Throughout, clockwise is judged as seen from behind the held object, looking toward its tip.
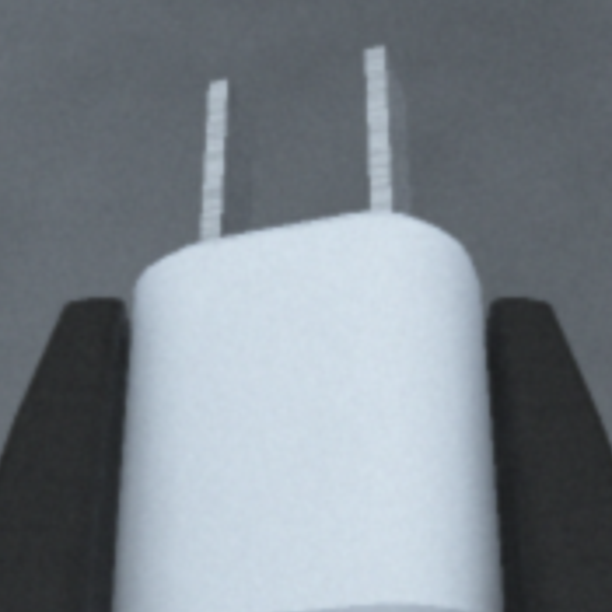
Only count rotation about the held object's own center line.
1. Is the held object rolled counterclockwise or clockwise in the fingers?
counterclockwise

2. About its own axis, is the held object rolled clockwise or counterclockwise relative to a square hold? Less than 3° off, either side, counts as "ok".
counterclockwise

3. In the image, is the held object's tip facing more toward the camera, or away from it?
away
